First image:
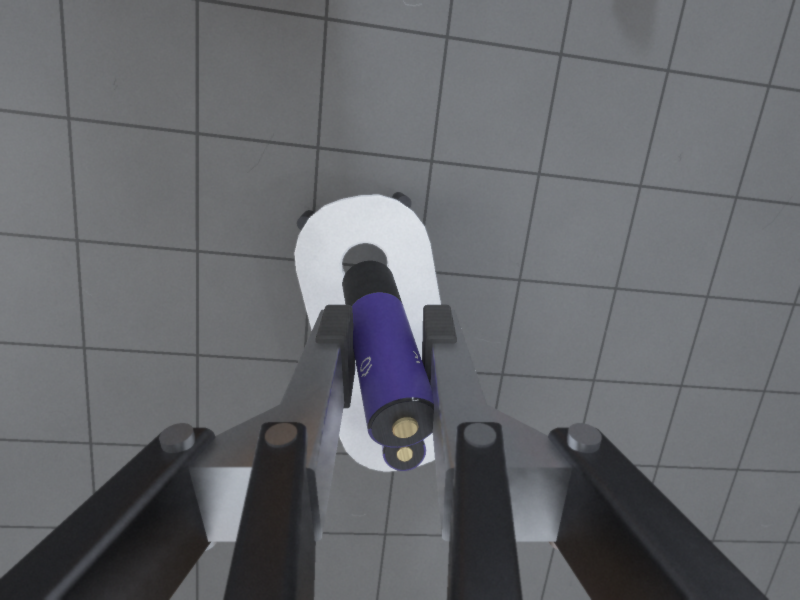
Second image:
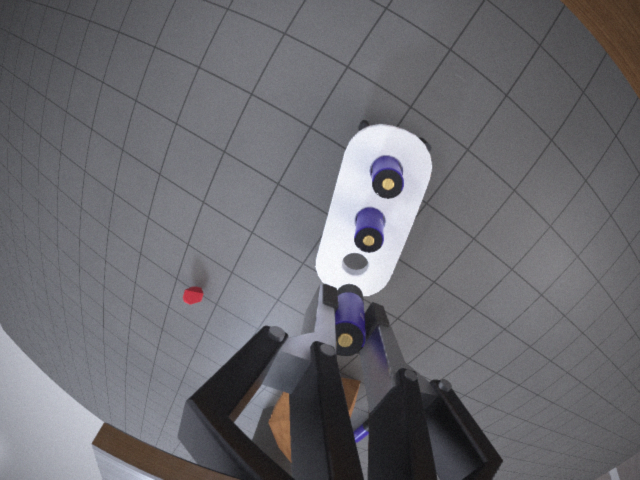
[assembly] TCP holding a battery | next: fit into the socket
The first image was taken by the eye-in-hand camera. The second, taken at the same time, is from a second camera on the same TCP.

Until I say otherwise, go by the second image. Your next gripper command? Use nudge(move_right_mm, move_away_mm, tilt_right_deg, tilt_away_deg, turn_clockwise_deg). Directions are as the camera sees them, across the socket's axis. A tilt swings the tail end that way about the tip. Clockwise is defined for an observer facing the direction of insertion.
nudge(0.6, -1.7, -1, 20, 0)
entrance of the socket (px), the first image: (365, 266)
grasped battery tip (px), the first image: (368, 282)
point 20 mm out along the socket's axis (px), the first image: (367, 281)
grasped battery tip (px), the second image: (349, 297)
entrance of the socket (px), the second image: (355, 265)
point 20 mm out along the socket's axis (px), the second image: (352, 284)
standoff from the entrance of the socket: 28.5 mm
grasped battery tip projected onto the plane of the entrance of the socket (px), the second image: (353, 267)
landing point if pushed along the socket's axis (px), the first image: (365, 261)
